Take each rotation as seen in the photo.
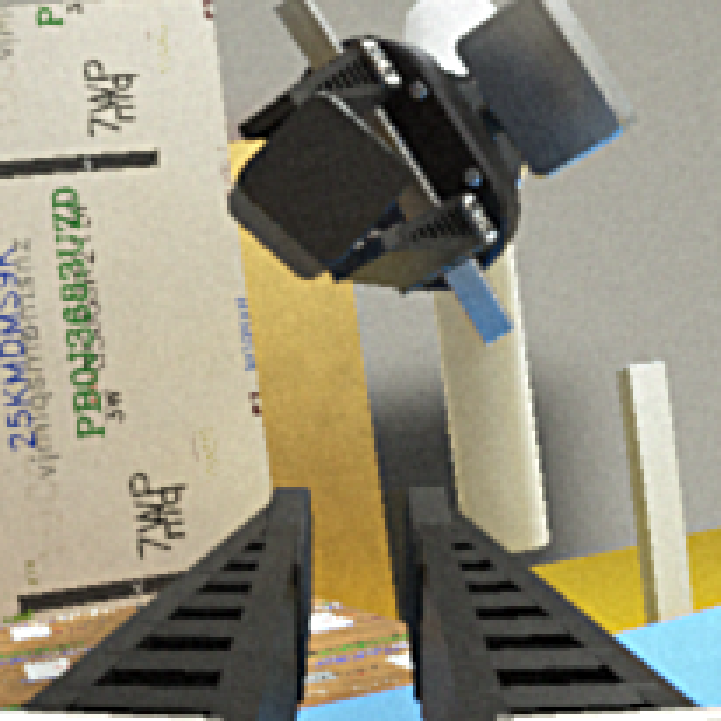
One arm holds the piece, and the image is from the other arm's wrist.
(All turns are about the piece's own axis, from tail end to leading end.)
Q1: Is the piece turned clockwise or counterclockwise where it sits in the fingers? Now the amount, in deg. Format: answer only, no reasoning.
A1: 16° counterclockwise
